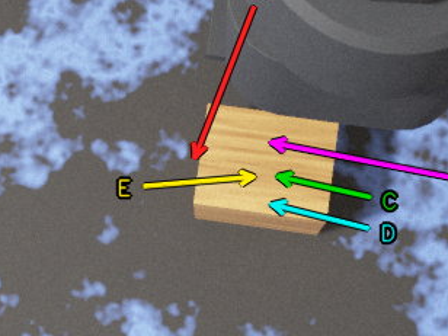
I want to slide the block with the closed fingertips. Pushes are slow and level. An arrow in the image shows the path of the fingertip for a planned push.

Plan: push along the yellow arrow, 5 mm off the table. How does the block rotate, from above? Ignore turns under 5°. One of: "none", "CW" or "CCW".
none
